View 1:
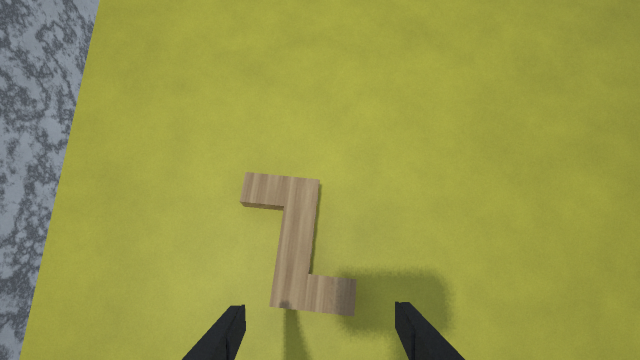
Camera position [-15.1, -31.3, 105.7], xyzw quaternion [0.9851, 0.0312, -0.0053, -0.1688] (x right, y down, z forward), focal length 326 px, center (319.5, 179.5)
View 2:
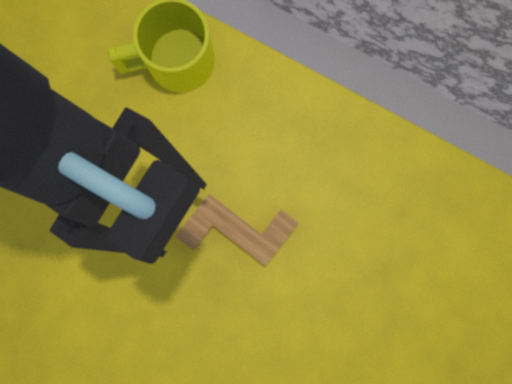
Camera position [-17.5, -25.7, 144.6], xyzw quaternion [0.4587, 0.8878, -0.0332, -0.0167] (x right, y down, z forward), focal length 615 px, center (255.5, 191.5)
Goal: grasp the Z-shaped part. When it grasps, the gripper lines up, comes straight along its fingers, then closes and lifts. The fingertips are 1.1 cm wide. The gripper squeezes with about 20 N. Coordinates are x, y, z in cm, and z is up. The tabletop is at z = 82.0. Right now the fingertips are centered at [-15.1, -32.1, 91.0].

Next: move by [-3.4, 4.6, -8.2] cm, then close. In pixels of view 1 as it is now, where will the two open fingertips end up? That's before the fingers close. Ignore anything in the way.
[232, 236] and [320, 234]

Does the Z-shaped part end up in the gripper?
Yes
